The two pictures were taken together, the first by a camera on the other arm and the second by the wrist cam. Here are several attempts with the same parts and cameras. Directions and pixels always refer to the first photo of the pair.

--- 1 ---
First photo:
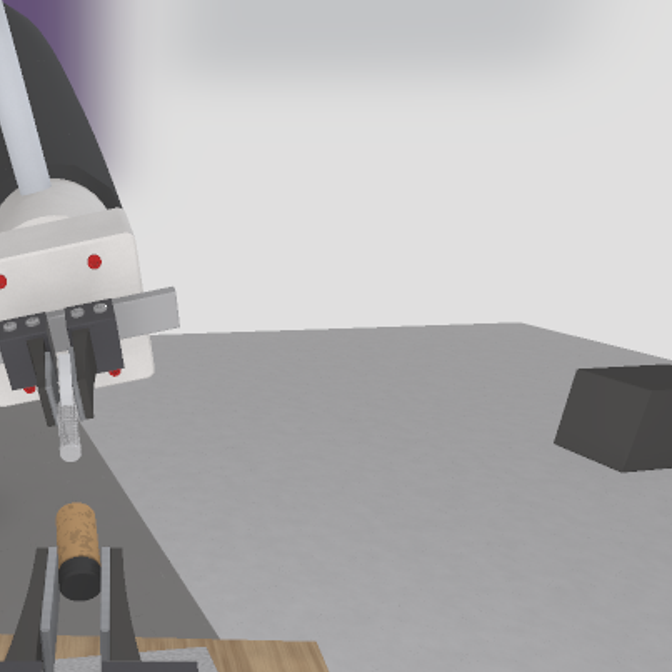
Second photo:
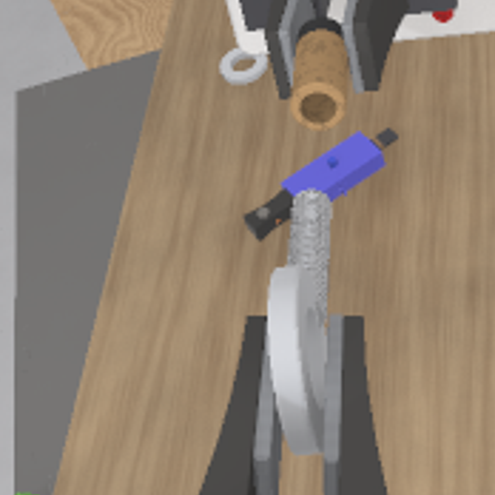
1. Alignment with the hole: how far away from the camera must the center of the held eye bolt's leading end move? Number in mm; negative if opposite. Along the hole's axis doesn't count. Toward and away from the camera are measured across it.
0
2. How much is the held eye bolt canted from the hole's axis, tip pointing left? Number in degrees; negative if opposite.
0
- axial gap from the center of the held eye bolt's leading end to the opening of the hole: 27 mm

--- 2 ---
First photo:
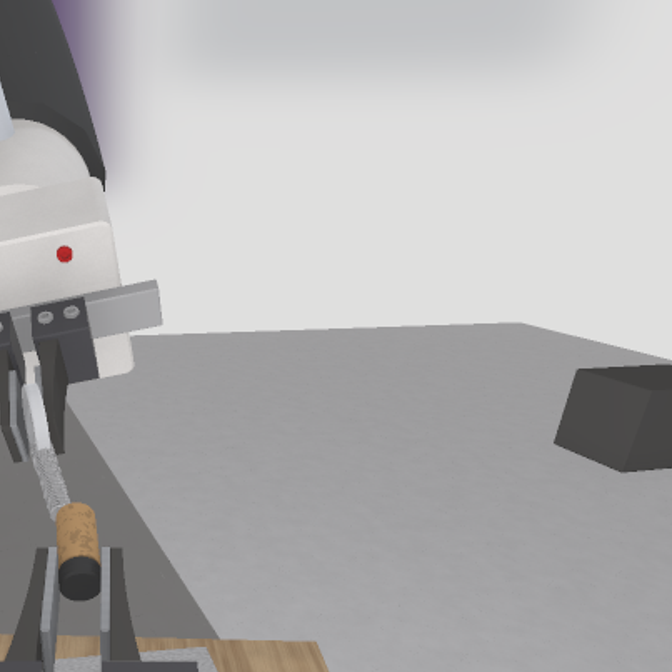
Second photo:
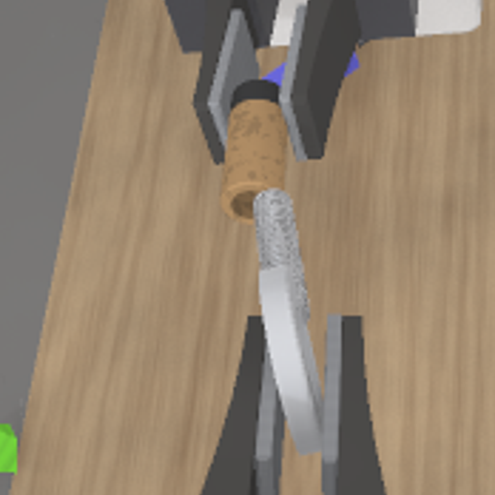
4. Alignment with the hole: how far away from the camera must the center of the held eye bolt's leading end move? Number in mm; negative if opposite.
1
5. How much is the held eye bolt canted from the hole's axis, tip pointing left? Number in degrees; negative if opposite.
-10
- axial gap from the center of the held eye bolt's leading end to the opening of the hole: 1 mm

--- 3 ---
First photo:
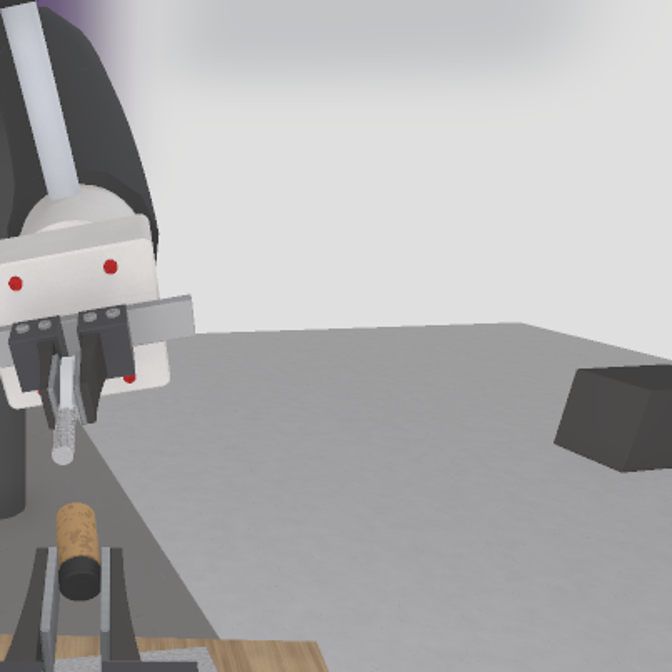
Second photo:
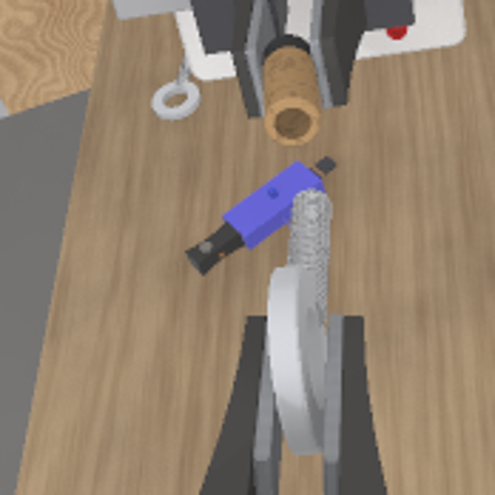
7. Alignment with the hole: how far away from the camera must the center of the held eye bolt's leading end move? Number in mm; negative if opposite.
1
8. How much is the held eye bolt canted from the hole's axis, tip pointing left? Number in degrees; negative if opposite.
5
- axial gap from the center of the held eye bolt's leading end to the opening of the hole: 25 mm
